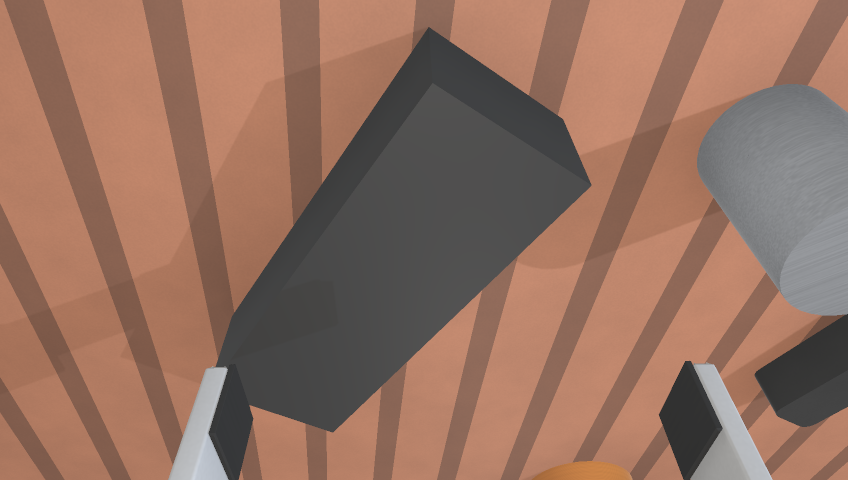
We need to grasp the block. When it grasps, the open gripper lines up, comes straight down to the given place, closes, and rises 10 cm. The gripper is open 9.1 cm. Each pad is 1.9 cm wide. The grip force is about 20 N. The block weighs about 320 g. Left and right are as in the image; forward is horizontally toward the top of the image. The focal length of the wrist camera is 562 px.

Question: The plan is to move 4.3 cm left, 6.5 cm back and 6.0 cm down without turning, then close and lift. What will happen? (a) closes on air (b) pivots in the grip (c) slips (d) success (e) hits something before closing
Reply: a
